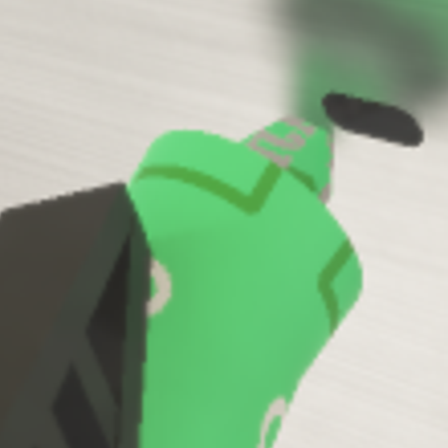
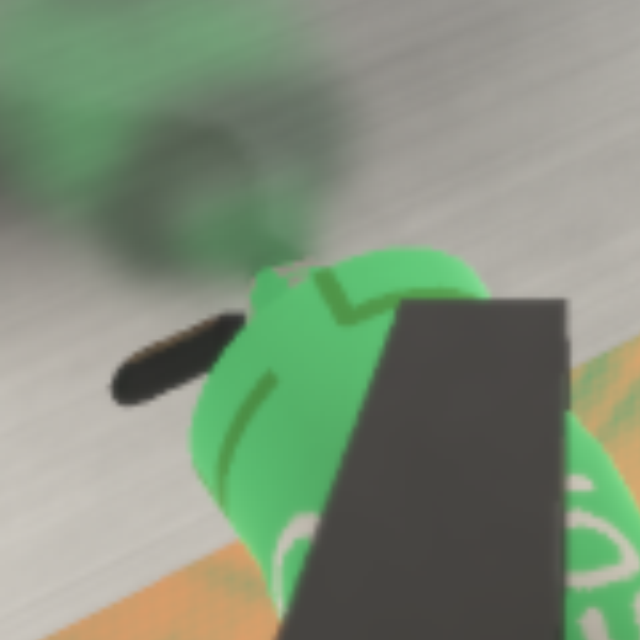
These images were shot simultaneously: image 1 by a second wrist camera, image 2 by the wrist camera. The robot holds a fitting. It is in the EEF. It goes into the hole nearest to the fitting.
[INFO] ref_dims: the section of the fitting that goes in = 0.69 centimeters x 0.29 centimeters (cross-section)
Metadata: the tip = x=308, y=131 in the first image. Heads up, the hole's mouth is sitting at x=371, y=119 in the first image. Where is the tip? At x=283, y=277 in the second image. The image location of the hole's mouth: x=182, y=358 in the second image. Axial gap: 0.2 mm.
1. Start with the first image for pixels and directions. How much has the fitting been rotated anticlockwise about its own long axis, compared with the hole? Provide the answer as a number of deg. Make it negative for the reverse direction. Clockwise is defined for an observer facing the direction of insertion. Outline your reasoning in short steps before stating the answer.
Across its tip, its midline runs from x=284, y=120 to x=333, y=142
Matched to the hole, that would run from x=285, y=125 to x=332, y=137
So it's rolled about 13° clockwise
Answer: -13
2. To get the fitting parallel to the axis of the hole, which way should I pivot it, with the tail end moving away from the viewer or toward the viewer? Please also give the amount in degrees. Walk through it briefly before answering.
If it were straight, the fitting would be seen about 58° from end-on
It's seen about 58° from end-on
Its tail end leans 58 - 58 = 0°
Answer: 0 deg
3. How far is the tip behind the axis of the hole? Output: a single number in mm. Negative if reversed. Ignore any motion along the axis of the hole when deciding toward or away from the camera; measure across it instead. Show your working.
The first image: tip at x=308, y=131, hole at x=371, y=119
The second image: tip at x=283, y=277, hole at x=182, y=358
Let g be the gap along the axis, d the offset away from the first image's camera, and s the offset to the right in the first image
s ≈ -2.9 mm
In the first image it looks 2.9 mm out along the axis: 0.83 g + 0.55 d + 0.01 s = 2.9
In the second image it looks -0.3 mm out along the axis: 0.73 g - 0.4 d - 0.55 s = -0.3
Solving: g = 0.2 mm, d = 5.1 mm
Answer: 5.1
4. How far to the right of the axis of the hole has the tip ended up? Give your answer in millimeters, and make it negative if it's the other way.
-2.9
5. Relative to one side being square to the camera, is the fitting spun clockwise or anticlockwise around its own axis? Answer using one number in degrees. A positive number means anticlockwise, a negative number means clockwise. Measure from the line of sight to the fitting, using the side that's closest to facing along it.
25
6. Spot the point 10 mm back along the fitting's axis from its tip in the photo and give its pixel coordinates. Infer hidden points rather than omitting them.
x=228, y=256
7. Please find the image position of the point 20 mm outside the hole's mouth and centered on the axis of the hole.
x=200, y=402
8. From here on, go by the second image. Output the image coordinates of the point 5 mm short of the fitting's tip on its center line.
x=325, y=345
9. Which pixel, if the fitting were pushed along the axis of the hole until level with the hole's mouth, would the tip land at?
x=282, y=275
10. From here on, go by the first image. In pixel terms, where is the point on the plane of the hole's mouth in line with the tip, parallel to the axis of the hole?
x=309, y=129
